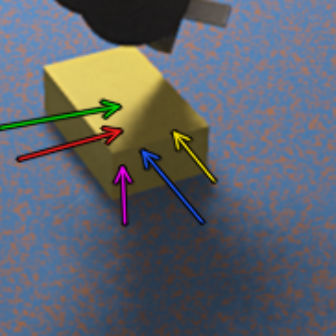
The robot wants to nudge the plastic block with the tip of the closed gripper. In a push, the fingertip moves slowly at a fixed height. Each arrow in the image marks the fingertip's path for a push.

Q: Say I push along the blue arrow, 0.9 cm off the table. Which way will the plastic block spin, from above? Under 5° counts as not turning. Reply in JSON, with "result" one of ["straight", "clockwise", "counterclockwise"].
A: {"result": "straight"}
